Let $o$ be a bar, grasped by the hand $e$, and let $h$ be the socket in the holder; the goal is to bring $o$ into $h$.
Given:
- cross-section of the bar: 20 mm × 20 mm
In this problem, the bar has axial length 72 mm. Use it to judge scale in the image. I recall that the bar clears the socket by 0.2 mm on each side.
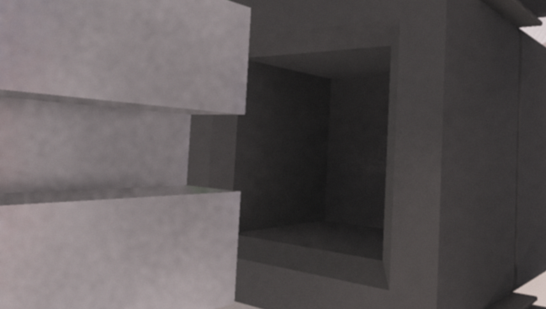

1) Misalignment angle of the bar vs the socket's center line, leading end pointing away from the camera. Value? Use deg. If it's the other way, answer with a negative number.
0

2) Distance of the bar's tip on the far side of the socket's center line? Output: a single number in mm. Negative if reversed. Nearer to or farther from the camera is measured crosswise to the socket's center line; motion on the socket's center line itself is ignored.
0.4

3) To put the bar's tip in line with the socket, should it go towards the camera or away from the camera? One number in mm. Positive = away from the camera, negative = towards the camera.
-0.4

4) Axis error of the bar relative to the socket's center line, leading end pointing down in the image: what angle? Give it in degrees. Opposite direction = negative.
0

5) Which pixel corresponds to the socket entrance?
(291, 147)

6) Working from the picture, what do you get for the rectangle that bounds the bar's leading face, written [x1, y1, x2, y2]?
[73, 7, 250, 303]

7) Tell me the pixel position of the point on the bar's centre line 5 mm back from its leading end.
(90, 146)

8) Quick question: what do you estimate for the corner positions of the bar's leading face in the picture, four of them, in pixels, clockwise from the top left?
(91, 32), (250, 7), (234, 303), (73, 258)

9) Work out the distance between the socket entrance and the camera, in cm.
5.5 cm

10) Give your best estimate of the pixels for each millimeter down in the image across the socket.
9.7

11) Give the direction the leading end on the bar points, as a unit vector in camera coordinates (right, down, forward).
[0.56, 0.08, 0.83]

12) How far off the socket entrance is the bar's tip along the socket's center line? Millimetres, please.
16.2 mm

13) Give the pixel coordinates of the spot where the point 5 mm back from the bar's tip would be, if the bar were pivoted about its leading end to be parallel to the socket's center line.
(90, 145)

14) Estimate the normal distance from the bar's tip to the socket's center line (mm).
0.7 mm

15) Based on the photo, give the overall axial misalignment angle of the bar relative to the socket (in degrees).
0 degrees
